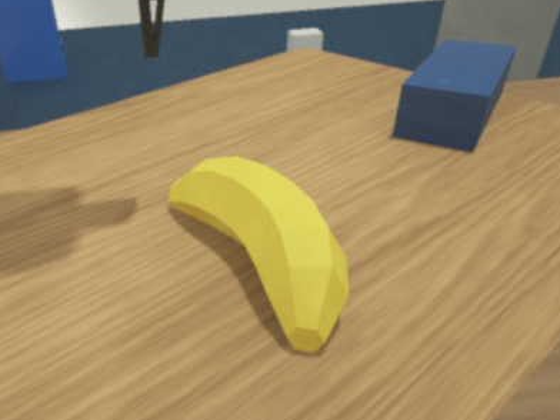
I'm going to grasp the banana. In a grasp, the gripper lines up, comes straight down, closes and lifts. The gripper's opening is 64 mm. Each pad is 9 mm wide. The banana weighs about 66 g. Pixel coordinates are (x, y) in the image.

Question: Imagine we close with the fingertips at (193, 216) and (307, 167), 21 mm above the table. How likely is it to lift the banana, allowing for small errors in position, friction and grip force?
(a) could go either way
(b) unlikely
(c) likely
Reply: a
